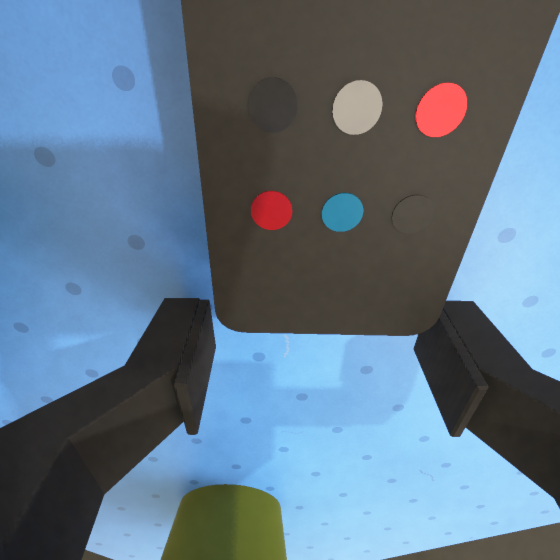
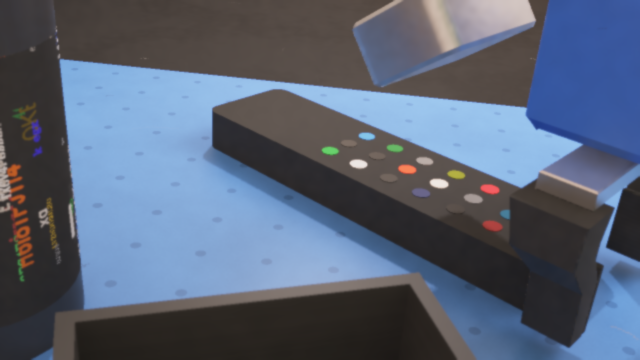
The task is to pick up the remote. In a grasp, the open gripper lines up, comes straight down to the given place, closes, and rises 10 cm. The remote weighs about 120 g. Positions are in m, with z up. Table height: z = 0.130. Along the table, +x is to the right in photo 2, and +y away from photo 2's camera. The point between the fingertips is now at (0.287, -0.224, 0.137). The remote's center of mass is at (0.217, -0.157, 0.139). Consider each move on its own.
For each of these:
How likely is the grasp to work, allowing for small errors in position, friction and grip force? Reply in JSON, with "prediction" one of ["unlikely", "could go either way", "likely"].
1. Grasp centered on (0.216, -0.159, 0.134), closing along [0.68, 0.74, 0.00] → {"prediction": "could go either way"}
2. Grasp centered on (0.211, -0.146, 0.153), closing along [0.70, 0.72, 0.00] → {"prediction": "unlikely"}
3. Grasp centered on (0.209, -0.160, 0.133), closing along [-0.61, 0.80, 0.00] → {"prediction": "unlikely"}
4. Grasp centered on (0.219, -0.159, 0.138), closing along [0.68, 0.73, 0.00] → {"prediction": "likely"}
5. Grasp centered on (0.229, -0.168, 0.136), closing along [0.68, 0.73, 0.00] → {"prediction": "likely"}
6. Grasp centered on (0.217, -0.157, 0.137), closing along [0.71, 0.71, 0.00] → {"prediction": "likely"}
